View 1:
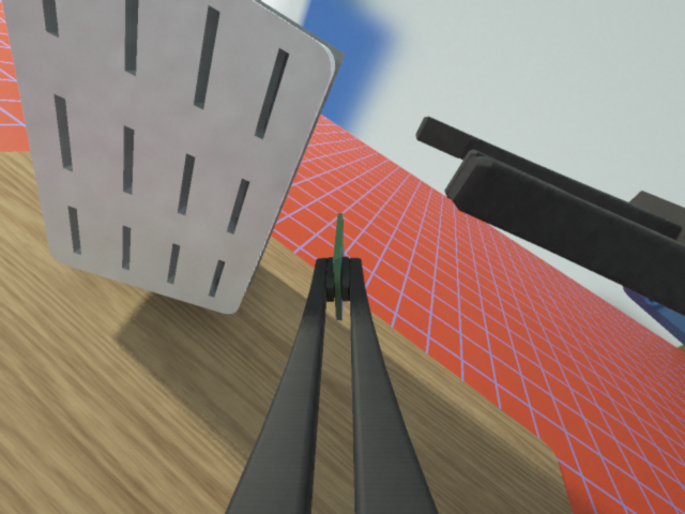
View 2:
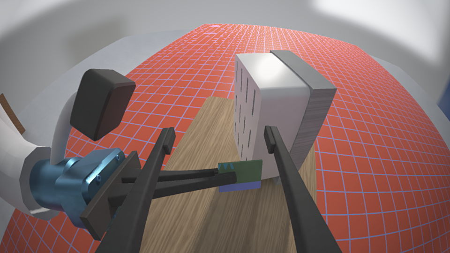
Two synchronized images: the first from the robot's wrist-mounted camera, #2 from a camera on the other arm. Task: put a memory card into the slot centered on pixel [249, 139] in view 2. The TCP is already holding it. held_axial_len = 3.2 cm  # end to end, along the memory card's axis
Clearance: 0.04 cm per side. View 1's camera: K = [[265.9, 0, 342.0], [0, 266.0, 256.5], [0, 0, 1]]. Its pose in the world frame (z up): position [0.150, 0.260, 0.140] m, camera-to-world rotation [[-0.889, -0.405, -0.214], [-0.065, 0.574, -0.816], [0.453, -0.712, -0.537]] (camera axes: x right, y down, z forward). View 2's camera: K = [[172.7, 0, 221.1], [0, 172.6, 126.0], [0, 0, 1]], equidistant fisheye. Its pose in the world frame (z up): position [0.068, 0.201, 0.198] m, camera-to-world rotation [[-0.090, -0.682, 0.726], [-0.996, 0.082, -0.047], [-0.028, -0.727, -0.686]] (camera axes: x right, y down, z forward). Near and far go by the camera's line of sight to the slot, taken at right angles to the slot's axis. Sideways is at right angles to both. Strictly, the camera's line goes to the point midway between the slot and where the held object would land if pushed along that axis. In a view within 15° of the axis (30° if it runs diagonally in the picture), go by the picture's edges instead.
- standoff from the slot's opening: 2.2 mm
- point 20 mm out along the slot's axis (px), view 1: x=217, y=236
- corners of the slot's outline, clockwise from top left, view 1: x=241, y=178, x=250, y=181, x=233, y=234, x=226, y=231
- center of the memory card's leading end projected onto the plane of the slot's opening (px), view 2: x=263, y=173
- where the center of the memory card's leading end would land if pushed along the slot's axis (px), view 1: x=341, y=237
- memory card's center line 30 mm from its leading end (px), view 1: x=338, y=288
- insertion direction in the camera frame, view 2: [0.99, -0.13, 0.09]
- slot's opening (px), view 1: x=237, y=208
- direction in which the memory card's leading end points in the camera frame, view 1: [0.03, -0.54, 0.84]
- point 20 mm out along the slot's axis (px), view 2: x=227, y=142
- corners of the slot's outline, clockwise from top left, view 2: x=250, y=128, x=250, y=131, x=248, y=149, x=247, y=147

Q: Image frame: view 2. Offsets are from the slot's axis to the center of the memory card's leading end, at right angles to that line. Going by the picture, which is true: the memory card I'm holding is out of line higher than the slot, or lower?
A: lower
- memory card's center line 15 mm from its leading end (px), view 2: x=241, y=176

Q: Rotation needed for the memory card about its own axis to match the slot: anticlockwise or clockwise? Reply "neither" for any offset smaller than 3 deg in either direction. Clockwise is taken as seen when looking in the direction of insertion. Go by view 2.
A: clockwise

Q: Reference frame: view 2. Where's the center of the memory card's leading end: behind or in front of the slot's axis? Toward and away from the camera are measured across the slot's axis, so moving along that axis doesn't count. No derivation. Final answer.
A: in front

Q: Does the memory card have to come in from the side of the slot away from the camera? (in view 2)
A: No
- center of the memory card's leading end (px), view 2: x=261, y=174
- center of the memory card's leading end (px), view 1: x=341, y=240

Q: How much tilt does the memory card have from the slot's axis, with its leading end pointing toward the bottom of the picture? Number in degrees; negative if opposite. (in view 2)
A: 4

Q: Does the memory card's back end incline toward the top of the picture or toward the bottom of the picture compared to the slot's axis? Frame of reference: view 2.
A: up

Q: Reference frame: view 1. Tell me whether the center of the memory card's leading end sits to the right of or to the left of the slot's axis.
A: right

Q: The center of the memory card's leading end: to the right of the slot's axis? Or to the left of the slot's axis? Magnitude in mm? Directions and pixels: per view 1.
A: right, 41.5 mm
